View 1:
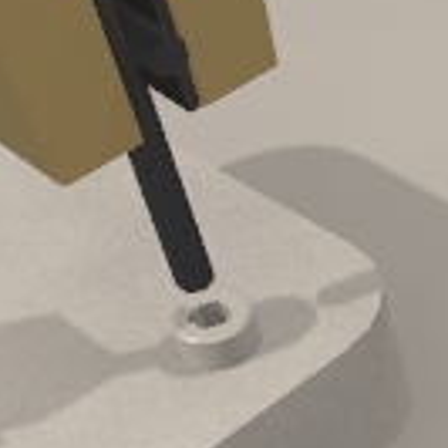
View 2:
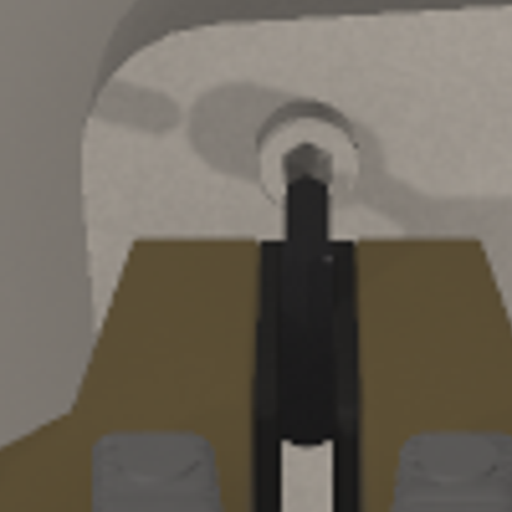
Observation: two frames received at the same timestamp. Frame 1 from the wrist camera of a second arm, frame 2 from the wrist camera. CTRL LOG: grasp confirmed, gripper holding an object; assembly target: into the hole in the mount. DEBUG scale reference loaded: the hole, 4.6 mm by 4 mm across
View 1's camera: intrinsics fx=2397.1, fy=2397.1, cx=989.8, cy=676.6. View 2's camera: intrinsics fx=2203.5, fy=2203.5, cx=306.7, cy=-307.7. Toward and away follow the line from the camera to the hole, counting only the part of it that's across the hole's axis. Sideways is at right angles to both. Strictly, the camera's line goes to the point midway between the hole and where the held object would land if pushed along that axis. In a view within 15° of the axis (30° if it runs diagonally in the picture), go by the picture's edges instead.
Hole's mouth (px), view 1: [210, 313]
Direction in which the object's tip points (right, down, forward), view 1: [0.03, 0.65, 0.76]
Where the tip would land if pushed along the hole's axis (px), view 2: [307, 175]
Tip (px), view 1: [196, 282]
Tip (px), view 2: [307, 195]
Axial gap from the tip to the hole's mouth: 3.8 mm
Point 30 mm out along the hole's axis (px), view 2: [306, 347]
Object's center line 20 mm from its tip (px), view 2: [307, 313]
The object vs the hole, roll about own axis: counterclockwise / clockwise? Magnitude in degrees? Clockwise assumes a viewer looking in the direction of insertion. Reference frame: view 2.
4° clockwise
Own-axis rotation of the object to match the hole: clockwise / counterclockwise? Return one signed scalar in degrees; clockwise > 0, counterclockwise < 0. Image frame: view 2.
-4
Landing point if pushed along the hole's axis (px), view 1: [206, 311]
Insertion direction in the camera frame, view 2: [0.00, -0.21, 0.98]
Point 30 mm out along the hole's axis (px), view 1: [123, 72]
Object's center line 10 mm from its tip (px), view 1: [168, 205]
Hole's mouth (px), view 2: [306, 168]
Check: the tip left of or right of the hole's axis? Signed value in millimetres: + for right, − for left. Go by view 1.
-0.3
